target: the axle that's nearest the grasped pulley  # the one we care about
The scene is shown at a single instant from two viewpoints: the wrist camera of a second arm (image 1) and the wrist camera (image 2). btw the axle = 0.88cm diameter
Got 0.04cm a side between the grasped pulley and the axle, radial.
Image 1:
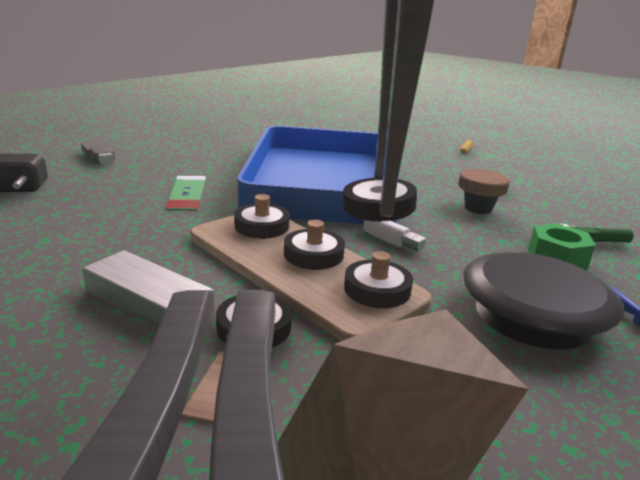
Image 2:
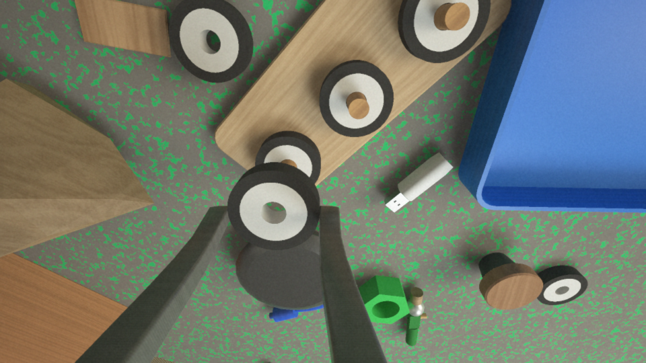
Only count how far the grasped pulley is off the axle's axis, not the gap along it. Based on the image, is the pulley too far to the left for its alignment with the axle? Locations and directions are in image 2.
Yes

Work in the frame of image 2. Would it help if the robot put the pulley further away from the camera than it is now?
Yes

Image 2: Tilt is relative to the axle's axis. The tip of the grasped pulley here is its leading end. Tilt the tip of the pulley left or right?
Left

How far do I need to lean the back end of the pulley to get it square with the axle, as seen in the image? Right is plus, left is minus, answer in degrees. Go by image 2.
2°

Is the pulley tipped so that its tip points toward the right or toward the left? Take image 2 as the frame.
Its tip points toward the right.

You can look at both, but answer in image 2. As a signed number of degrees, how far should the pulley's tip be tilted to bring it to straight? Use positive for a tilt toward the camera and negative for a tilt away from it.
+6°

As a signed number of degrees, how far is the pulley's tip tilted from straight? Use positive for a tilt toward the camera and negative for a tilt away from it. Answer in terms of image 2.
-6°
